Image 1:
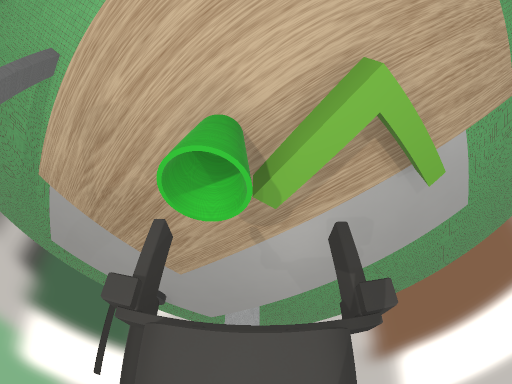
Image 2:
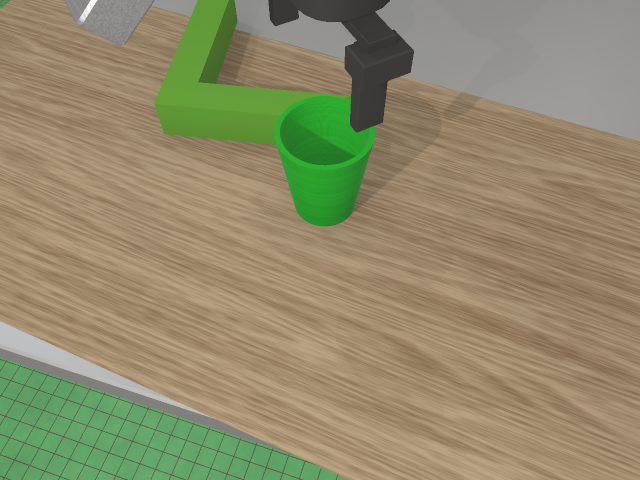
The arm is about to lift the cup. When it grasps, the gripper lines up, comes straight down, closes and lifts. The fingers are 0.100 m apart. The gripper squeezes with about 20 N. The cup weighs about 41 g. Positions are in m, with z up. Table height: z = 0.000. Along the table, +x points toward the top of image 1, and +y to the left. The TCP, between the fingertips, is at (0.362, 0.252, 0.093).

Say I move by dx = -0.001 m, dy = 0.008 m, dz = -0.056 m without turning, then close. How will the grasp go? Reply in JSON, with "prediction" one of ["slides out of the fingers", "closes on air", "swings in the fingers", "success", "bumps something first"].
{"prediction": "bumps something first"}

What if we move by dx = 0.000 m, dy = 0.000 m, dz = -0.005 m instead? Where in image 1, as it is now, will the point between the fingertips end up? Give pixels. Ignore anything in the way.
(250, 223)

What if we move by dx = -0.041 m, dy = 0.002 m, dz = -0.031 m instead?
(249, 231)

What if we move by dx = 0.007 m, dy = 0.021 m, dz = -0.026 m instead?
(219, 193)

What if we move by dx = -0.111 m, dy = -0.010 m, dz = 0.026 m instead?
(262, 319)

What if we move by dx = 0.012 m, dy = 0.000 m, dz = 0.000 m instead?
(249, 217)

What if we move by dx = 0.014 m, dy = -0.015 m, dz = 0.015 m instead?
(277, 237)

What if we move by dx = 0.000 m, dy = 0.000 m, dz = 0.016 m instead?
(249, 253)

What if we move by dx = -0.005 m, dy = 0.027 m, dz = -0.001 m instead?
(206, 233)
